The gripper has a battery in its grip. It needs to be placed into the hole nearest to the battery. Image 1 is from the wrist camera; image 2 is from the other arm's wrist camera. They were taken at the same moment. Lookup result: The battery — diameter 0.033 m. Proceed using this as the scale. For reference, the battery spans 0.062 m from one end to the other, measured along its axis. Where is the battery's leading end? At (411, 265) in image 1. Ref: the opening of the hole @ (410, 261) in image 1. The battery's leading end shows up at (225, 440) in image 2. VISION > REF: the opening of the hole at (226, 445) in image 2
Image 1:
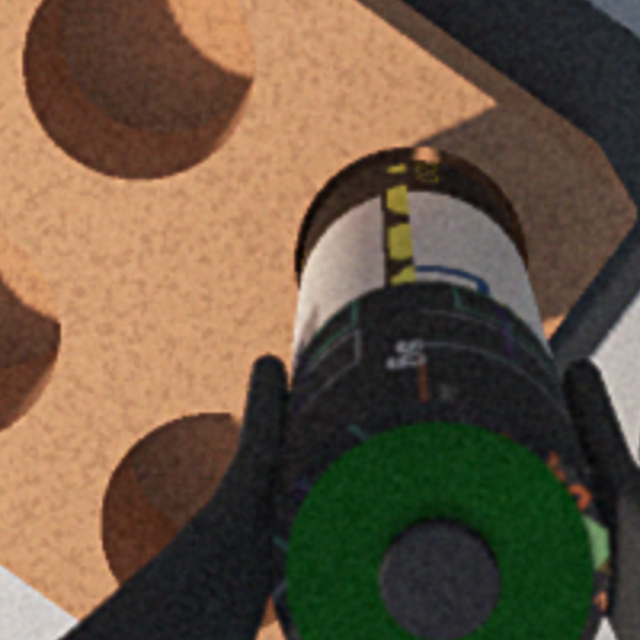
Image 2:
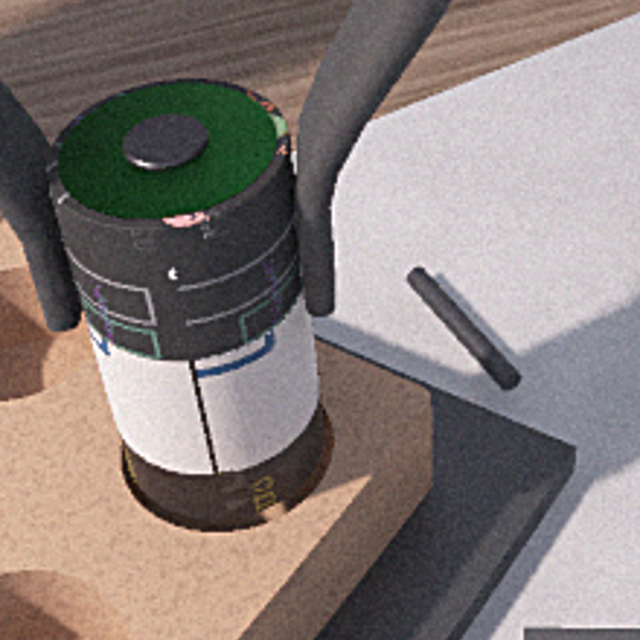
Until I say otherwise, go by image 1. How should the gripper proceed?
It's lined up and straight, so push it straight in.
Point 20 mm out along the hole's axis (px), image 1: (417, 332)
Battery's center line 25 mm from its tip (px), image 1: (419, 359)
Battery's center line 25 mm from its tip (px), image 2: (203, 335)
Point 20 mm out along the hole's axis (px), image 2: (209, 363)
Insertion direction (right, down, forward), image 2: [0.09, 0.78, 0.62]
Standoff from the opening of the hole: 1.2 mm
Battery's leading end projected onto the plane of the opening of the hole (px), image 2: (226, 445)
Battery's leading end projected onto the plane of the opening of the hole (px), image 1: (410, 261)
